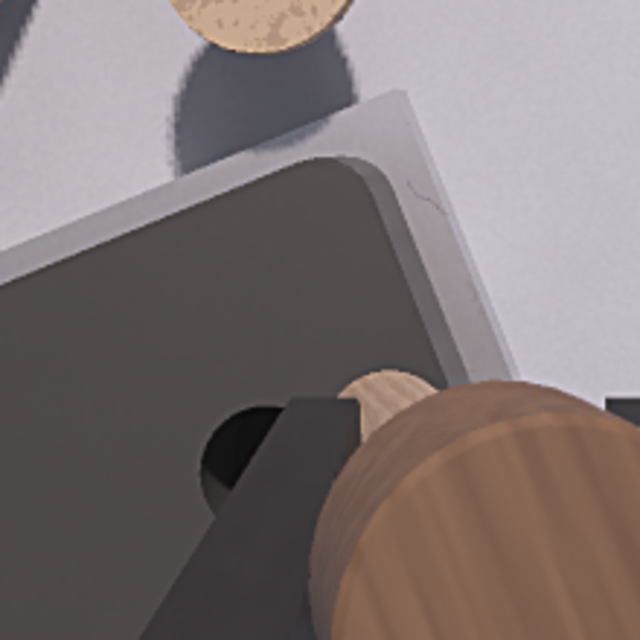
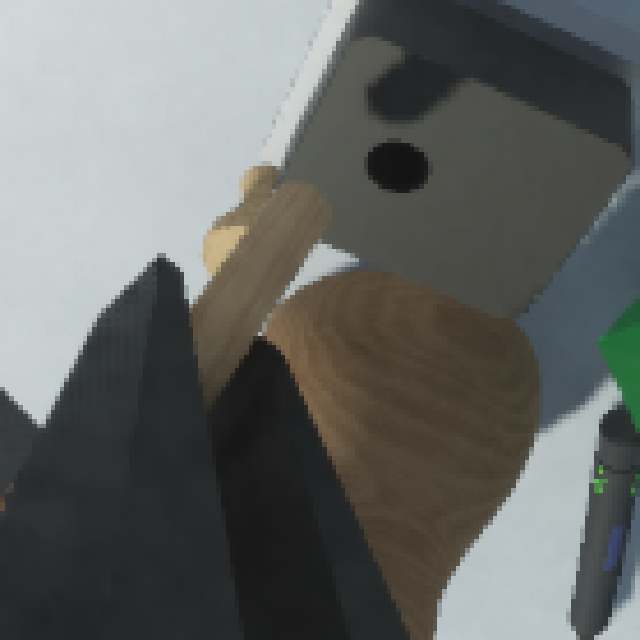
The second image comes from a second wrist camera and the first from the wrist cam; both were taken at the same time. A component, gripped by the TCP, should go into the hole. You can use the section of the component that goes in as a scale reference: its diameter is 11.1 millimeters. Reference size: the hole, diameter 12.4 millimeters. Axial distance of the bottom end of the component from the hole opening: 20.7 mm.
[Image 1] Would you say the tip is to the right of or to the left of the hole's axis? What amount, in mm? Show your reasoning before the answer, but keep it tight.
Tip at [388, 437], hole at [265, 471]
Gap along the axis ≈ 20.7 mm
Pushed straight in, it lands at [409, 406]
Its miss has a component of 143.7 px to the right
Scale that way ≈ 10.56 px/mm
Offset = 143.7 / 10.56 = 13.6 mm
Answer: 13.6 mm right
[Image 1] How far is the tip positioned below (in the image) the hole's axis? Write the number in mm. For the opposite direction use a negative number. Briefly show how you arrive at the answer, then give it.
Tip at [388, 437], hole at [265, 471]
Gap along the axis ≈ 20.7 mm
Pushed straight in, it lands at [409, 406]
Its miss has a component of 65.7 px toward the top of the picture
Scale that way ≈ 10.77 px/mm
Offset = 65.7 / 10.77 = 6.1 mm
Answer: -6.1
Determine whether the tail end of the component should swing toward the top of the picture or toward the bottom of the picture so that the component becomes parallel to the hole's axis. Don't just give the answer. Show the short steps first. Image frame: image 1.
Tip at [388, 437]
50 mm back along its center line: [461, 527]
If it were straight, that would be at [306, 555]
The difference has a component of 25.6 px toward the top of the picture
At about 16.83 px/mm, that's 25.6 / 16.83 = 1.5 mm
Its tail end leans asin(1.5 / 50) = 2° that way, so its tip points toward the bottom of the picture
Answer: Down
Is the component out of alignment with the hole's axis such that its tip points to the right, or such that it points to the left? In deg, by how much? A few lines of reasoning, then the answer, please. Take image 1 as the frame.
Tip at [388, 437]
50 mm back along its center line: [461, 527]
If it were straight, that would be at [306, 555]
The difference has a component of 153.6 px to the right
At about 16.43 px/mm, that's 153.6 / 16.43 = 9.3 mm
Its tail end leans asin(9.3 / 50) = 11° that way, so its tip points to the left
Answer: 11 deg left
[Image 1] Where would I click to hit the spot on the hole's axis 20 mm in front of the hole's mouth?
[227, 509]
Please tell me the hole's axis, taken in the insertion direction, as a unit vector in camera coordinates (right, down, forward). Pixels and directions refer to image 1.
[0.00, 0.10, 0.99]
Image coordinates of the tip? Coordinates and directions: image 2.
[301, 208]
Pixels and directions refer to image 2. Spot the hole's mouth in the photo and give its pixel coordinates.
[397, 167]
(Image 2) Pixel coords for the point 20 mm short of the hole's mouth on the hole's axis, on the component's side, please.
[380, 237]
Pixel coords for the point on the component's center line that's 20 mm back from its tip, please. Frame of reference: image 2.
[256, 273]
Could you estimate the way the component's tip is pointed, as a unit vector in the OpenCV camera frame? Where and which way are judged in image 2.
[0.42, -0.44, 0.79]
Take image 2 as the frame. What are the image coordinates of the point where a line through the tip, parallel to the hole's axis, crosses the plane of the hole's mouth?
[324, 137]
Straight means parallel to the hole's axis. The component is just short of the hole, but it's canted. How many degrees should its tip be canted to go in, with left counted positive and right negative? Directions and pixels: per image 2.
+10°
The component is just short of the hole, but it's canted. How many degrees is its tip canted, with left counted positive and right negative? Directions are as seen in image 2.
-10°
